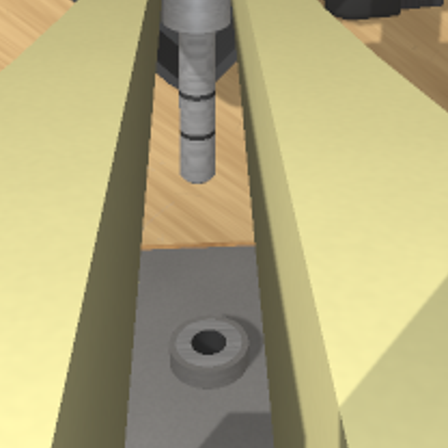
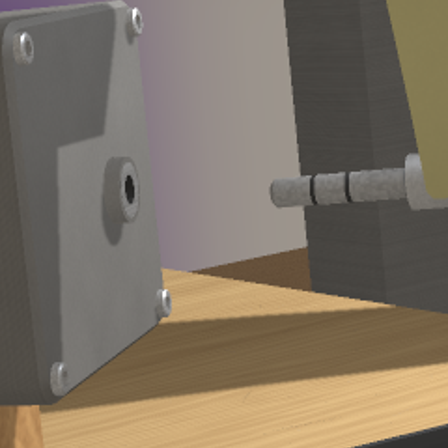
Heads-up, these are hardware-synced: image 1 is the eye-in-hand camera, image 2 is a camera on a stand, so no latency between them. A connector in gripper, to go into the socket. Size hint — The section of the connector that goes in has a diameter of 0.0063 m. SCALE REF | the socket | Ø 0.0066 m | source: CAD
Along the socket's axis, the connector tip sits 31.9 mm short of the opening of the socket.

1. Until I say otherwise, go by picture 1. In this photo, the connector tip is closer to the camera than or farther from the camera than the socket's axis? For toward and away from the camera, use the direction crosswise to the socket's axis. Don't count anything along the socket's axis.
Farther

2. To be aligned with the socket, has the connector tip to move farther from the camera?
No

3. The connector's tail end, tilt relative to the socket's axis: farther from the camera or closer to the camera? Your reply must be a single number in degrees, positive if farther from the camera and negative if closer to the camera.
-1

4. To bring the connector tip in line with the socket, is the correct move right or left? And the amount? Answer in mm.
0.8 mm right

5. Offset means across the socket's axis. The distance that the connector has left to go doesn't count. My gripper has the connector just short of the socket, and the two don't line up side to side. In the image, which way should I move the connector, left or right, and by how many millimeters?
Right, 0.8 mm

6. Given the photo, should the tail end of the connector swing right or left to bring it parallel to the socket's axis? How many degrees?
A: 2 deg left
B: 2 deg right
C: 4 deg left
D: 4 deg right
A

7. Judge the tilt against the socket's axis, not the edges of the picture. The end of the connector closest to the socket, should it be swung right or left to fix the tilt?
It should be swung right.

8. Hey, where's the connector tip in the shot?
(197, 177)

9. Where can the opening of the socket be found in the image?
(208, 342)

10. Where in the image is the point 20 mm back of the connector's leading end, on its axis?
(197, 74)

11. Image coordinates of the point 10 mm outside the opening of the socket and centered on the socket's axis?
(206, 294)

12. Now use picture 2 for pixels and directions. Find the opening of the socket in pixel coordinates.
(129, 189)

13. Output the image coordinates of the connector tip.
(272, 193)

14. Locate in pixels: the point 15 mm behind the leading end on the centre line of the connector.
(340, 187)

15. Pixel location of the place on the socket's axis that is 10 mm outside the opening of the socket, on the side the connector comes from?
(173, 186)

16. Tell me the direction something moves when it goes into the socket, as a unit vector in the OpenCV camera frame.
[-0.94, 0.06, 0.34]

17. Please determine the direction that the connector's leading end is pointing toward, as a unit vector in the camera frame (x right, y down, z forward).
[-0.92, 0.08, 0.37]

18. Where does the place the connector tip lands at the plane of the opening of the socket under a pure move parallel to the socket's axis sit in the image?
(132, 202)

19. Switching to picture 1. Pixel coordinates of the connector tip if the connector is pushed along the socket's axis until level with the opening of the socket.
(204, 331)

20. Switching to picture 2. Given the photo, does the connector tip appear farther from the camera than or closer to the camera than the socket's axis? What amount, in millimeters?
1.2 mm farther
